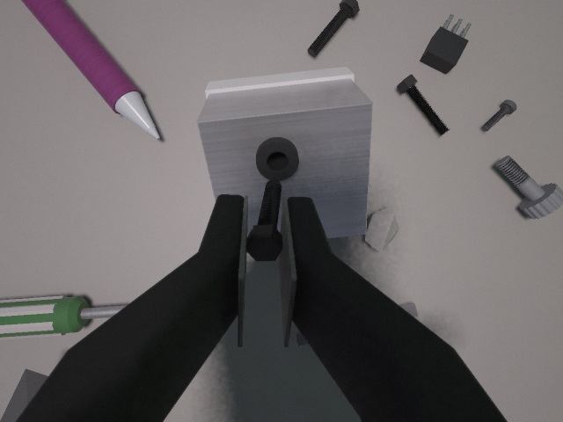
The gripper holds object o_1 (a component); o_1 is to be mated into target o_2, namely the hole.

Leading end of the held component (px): (273, 186)
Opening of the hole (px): (277, 162)
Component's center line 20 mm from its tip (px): (268, 218)
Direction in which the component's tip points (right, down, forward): [0.06, -0.54, 0.84]
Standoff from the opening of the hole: 10 mm
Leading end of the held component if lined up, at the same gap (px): (278, 174)
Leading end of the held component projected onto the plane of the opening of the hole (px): (272, 174)
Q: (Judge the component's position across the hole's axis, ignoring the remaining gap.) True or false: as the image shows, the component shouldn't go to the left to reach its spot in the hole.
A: True
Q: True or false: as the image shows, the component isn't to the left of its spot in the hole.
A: False
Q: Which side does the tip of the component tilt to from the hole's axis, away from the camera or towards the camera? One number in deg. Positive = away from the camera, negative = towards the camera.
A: +1
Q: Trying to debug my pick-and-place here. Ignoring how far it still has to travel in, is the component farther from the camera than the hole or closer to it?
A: Farther
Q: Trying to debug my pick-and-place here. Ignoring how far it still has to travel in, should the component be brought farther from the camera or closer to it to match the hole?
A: Closer
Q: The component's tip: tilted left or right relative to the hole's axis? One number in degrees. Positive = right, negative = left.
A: +6
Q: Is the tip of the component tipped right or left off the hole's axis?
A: Right
